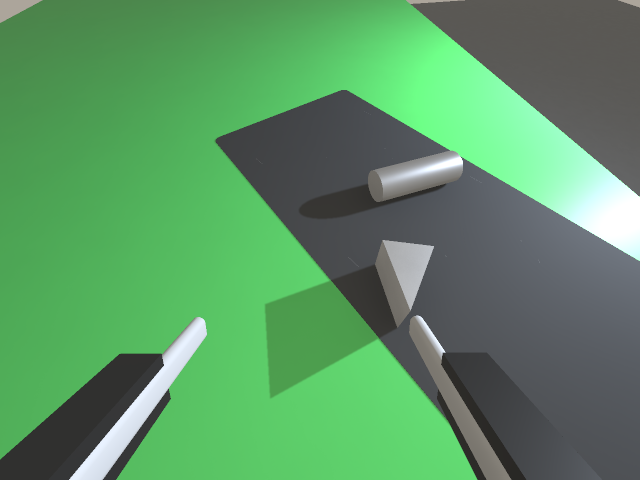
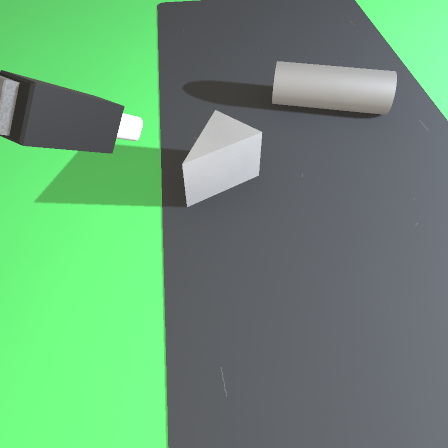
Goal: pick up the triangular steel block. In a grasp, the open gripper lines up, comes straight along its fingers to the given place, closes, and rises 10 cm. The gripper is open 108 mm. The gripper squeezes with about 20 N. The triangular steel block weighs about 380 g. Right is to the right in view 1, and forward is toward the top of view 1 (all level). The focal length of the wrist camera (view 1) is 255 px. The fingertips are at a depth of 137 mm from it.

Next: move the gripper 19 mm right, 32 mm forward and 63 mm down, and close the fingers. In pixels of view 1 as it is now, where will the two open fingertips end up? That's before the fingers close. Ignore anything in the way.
(270, 309) and (404, 308)

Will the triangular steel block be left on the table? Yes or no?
Yes
